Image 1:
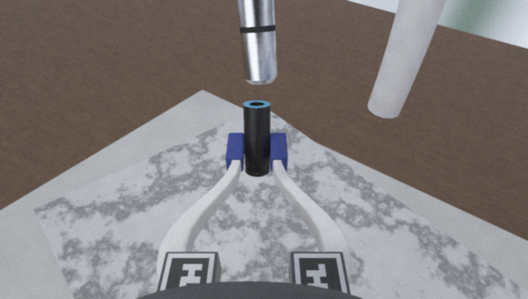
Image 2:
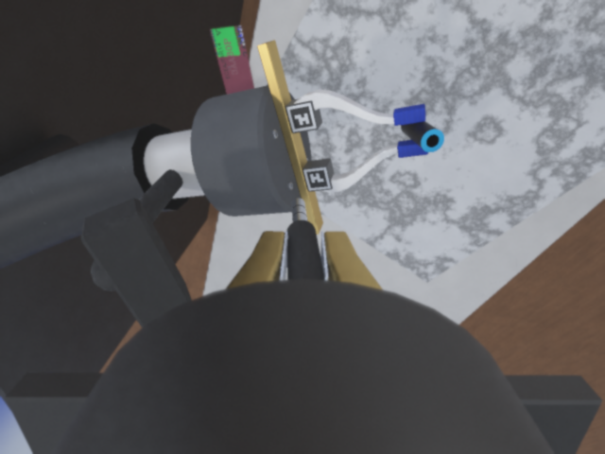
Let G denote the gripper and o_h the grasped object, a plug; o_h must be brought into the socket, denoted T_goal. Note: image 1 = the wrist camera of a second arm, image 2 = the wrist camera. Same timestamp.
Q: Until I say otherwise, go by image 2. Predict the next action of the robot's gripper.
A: Swing the plug's tail end 4° toward the bottom of the picture, pivoting on its tip. Move the plug 71 mm to the right and 21 mm toward the top of the picture. Then slide it straight in.
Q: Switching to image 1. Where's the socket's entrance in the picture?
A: [256, 104]
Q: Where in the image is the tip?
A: [261, 82]
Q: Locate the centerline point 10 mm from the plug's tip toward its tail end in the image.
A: [257, 25]
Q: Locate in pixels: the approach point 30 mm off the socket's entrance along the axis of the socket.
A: [256, 31]
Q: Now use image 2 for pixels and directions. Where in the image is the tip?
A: [298, 203]
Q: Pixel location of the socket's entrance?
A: [432, 141]
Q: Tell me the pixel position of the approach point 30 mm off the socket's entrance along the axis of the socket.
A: [459, 160]
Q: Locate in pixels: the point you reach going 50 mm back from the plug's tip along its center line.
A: [304, 260]
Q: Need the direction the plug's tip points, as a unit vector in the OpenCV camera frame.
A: [-0.06, -0.44, 0.90]
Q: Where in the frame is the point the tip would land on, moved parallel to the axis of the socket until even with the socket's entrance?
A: [295, 182]
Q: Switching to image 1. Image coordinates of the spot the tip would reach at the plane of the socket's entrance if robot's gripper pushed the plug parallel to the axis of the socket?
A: [261, 193]
